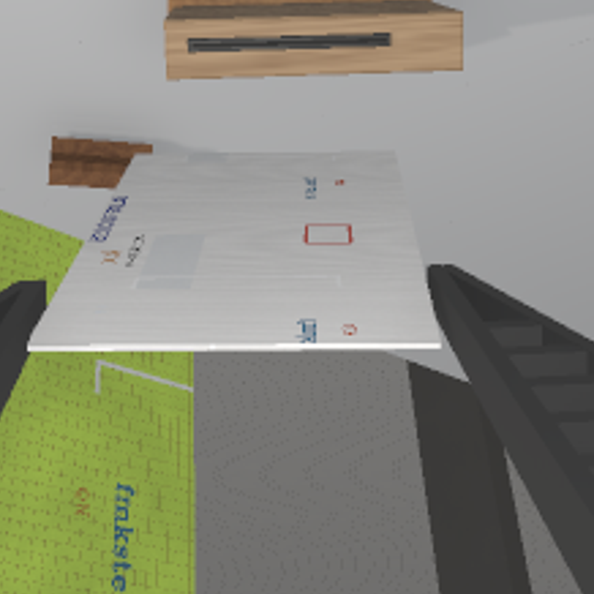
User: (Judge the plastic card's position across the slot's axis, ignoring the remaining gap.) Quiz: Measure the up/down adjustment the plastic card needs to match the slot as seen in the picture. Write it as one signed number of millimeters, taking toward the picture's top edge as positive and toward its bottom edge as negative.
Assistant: +15.4 mm
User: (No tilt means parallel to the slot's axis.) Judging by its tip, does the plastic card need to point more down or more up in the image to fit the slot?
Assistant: down
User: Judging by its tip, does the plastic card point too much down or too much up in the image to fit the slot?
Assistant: up
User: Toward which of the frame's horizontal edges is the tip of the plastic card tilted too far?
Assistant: Toward the top edge
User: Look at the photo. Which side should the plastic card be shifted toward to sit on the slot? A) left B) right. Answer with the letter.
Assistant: B
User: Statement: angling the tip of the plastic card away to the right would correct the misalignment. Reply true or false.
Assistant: false
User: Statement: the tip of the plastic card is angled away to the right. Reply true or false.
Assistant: true
